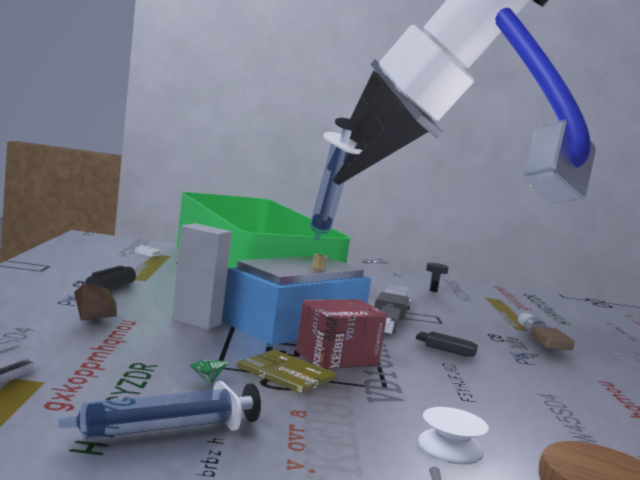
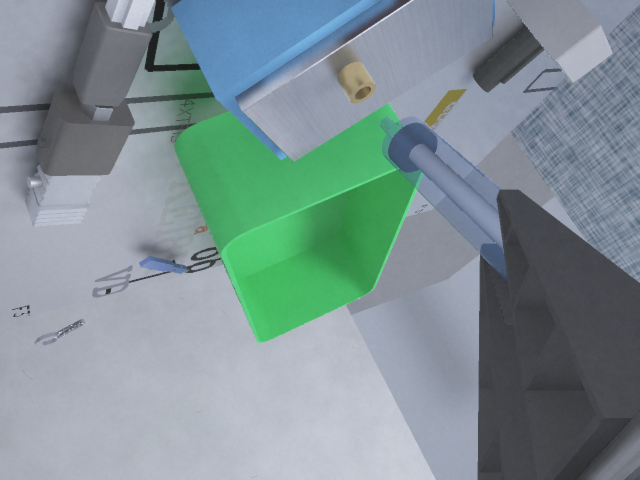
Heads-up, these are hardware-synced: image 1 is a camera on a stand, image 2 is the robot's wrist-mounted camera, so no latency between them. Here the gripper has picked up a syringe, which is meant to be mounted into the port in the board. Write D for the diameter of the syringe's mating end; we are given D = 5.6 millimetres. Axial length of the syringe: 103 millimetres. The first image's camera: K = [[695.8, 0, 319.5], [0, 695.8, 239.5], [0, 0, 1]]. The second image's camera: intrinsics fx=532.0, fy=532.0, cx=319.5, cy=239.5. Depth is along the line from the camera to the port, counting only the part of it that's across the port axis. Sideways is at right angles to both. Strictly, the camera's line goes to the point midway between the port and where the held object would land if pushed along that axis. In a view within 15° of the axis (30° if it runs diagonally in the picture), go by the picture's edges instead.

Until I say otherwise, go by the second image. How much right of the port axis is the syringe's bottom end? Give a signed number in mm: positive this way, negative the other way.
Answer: 1.3
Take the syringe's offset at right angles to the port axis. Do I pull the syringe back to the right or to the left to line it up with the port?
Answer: left
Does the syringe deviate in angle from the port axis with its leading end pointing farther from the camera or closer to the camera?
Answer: Farther
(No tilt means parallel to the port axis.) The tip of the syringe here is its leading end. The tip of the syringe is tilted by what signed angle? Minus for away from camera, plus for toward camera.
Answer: -17.8°
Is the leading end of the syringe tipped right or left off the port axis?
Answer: Left
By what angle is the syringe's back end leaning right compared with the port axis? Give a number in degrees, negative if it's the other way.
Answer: 10.6
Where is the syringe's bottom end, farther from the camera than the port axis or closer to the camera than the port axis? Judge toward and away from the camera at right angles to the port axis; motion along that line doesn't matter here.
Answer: Farther
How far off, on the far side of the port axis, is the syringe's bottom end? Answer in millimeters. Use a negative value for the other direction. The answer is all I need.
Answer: 4.7
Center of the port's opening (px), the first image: (320,255)
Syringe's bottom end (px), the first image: (317,240)
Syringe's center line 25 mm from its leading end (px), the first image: (324,213)
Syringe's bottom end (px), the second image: (385,122)
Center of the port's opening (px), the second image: (362,93)
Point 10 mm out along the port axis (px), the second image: (376,114)
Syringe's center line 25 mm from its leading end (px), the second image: (426,160)
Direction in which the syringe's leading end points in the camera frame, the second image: [-0.46, -0.64, 0.62]
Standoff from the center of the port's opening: 12.1 mm
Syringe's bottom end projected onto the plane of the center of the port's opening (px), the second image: (369,96)
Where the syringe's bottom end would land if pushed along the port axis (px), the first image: (315,254)
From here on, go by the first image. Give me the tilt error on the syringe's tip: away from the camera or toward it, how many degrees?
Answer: Away from the camera, 19.6°
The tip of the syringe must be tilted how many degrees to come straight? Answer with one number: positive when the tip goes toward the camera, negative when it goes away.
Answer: +19.6°
